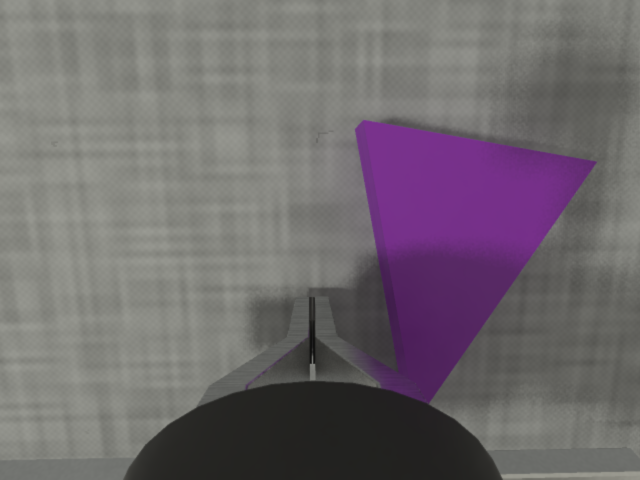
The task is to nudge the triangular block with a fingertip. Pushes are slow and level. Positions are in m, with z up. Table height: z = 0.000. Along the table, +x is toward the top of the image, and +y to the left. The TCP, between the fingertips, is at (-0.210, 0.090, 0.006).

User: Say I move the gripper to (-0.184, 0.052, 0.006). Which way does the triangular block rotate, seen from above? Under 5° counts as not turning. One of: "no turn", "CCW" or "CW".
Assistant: no turn
